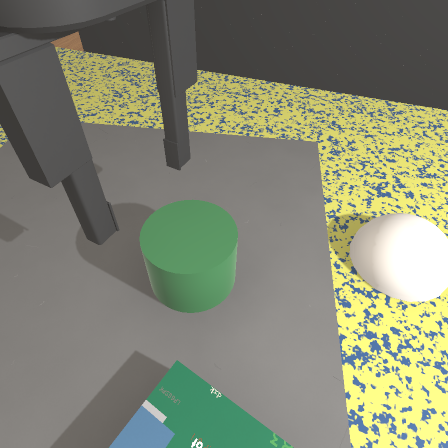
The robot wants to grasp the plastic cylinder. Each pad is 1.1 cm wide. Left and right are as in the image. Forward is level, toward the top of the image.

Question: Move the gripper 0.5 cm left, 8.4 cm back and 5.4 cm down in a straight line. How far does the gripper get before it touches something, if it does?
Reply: About 3.7 cm
